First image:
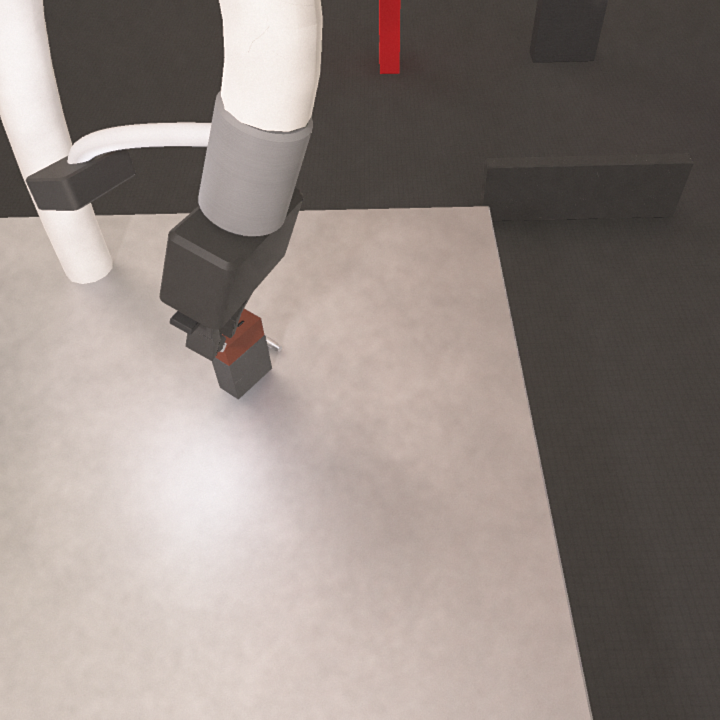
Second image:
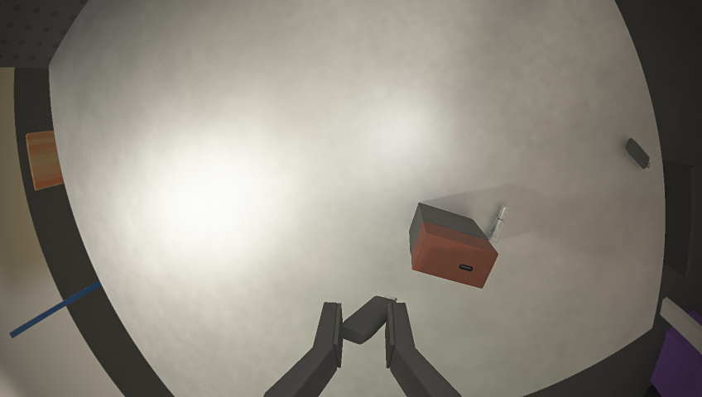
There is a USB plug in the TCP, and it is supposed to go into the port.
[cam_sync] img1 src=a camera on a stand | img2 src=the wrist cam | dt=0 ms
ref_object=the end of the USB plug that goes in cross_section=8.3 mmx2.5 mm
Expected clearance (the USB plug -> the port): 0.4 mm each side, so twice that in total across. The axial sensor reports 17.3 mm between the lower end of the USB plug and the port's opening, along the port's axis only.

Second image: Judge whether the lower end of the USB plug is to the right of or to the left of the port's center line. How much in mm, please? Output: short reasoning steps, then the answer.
Tip at (390,298), port at (466,267)
Gap along the axis ≈ 17.3 mm
Pushed straight in, it lands at (392,282)
Its miss has a component of 75.6 px to the left
Scale that way ≈ 1.72 px/mm
Offset = 75.6 / 1.72 = 44.0 mm
Answer: 44.0 mm left
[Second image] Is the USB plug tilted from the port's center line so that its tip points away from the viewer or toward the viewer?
Away
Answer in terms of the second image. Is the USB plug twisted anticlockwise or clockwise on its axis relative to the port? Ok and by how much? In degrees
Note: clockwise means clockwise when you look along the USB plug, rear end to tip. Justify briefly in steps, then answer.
Across its tip, its midline runs from (383,296) to (397,299)
Matched to the port, that would run from (384,294) to (397,301)
So it's rolled about 16° anticlockwise
Answer: 16° anticlockwise
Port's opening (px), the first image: (240,323)
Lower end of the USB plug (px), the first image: (223,347)
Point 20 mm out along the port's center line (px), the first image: (236,307)
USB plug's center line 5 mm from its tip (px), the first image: (221,345)
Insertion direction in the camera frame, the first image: [0.03, 0.66, 0.75]
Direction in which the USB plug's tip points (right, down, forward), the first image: [0.25, 0.38, 0.89]
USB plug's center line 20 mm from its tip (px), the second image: (373,314)
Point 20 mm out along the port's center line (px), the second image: (473,284)
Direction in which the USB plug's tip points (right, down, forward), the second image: [0.52, -0.10, 0.85]
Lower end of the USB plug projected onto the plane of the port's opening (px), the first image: (227,361)
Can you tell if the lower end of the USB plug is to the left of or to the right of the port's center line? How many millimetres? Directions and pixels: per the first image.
18.4 mm left
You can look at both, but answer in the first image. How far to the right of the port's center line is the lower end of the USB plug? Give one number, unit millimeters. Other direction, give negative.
-18.4
